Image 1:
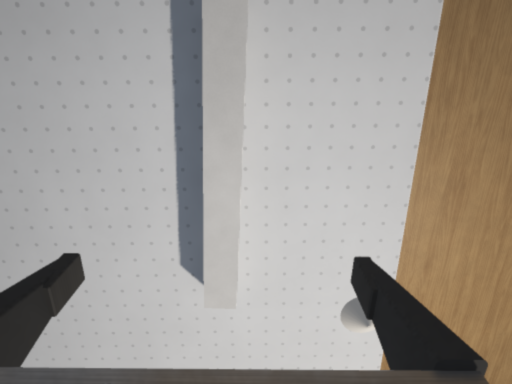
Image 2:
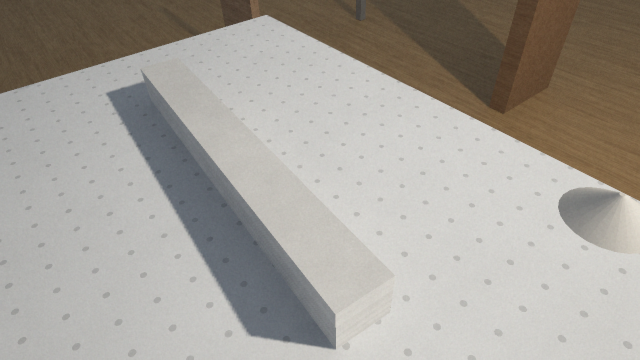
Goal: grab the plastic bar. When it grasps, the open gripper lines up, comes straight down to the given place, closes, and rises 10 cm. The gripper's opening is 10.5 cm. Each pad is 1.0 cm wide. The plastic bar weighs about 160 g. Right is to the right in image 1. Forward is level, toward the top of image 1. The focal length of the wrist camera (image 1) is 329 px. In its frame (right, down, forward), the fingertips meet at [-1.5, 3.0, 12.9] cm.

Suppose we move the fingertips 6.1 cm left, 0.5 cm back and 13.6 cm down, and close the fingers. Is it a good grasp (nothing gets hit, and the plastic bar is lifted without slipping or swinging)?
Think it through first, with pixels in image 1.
Open fingertips: [90, 172] and [225, 174]
Their height above the table: 1.6 cm
Way in: a finger hits the plastic bar at [232, 171].
Answer: No

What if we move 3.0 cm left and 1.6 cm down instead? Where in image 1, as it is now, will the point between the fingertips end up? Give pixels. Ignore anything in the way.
[152, 247]

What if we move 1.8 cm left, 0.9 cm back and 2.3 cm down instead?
[186, 256]

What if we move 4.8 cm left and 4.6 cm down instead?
[135, 217]

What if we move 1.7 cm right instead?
[261, 267]
